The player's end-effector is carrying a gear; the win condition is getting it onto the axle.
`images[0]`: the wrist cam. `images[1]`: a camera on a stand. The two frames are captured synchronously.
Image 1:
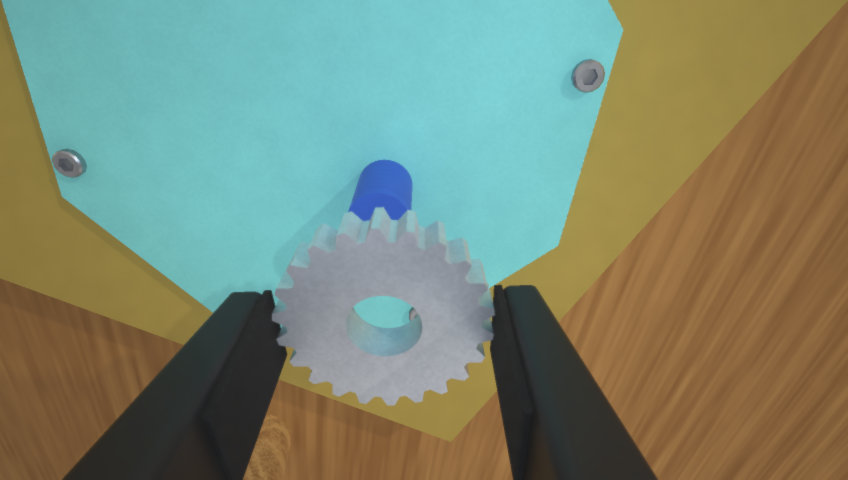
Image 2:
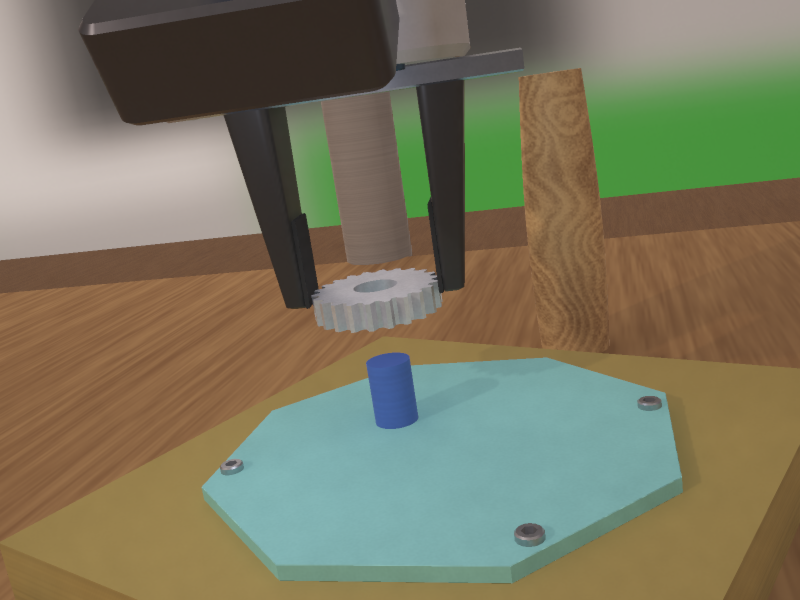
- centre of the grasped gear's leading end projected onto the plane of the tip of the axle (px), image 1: (391, 264)
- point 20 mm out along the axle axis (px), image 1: (368, 278)
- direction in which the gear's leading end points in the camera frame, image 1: [0.00, -0.47, 0.88]
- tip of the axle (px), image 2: (387, 360)

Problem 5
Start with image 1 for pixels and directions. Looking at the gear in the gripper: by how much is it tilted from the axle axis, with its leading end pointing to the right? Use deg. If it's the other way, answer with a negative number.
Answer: 0
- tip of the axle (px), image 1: (378, 222)
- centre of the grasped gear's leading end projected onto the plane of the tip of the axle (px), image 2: (385, 349)
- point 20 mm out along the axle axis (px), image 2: (377, 294)

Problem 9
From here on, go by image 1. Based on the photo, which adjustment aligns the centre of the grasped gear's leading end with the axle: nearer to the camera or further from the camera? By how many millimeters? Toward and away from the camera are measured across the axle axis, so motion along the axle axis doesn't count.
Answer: nearer, 9.8 mm

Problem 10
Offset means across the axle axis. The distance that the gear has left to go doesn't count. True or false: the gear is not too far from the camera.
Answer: False

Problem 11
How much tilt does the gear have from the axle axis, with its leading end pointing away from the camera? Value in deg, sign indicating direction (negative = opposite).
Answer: 1
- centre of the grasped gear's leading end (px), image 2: (379, 310)
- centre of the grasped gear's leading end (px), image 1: (387, 300)
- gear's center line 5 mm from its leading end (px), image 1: (385, 316)
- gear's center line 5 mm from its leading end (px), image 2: (376, 295)

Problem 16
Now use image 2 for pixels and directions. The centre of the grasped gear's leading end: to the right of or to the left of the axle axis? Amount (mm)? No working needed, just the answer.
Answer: left, 0.2 mm

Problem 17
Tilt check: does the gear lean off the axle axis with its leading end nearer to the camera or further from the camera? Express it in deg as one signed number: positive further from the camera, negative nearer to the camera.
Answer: 1
